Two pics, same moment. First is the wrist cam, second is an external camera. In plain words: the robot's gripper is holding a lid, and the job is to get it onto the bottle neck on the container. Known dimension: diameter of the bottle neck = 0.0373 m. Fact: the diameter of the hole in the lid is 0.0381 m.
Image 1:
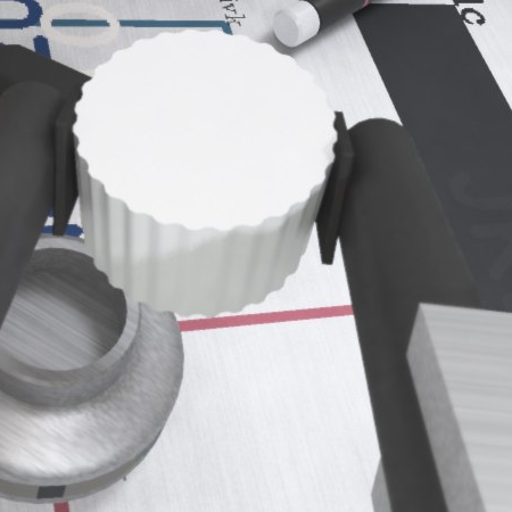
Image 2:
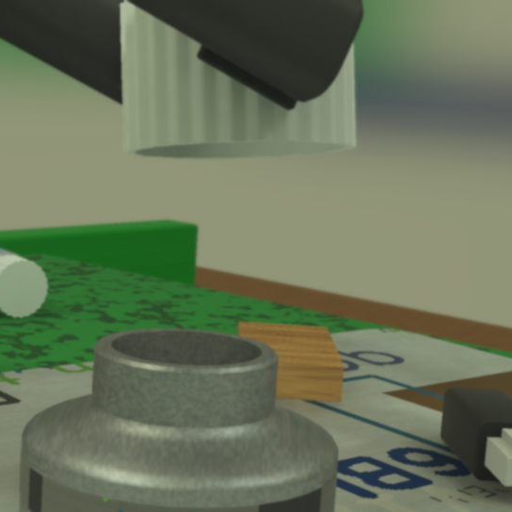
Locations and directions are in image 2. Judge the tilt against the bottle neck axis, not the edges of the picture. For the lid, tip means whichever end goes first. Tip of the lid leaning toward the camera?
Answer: Yes
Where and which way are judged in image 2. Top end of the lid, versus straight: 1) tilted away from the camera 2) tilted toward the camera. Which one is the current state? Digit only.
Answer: 1
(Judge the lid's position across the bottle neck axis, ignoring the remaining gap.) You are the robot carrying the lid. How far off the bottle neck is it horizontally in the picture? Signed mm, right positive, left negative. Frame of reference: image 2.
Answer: +7.7 mm
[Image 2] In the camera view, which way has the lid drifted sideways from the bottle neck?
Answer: To the right
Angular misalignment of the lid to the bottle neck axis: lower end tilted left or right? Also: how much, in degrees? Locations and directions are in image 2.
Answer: 5° right
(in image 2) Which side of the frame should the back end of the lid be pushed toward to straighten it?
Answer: Right
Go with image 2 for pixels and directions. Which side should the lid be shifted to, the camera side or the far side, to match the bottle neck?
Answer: The far side, 20.2 mm.
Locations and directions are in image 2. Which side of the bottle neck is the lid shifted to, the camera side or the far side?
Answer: The camera side, 20.2 mm.
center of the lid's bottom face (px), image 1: (195, 217)
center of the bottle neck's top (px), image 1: (57, 306)
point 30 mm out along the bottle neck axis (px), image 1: (72, 227)
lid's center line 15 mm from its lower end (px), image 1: (201, 165)
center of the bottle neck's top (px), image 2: (186, 347)
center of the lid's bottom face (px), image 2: (239, 150)
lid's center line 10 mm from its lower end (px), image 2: (238, 94)
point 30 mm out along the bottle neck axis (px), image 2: (195, 199)
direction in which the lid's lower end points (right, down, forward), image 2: [0.03, 1.00, 0.01]
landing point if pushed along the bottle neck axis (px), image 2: (225, 373)
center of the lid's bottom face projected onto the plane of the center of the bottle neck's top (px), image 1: (155, 325)
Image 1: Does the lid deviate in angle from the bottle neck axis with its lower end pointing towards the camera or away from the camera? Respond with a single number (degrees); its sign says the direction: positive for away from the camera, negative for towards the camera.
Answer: 3
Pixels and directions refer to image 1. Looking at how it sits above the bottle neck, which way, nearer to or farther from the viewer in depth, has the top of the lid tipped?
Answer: Toward the viewer
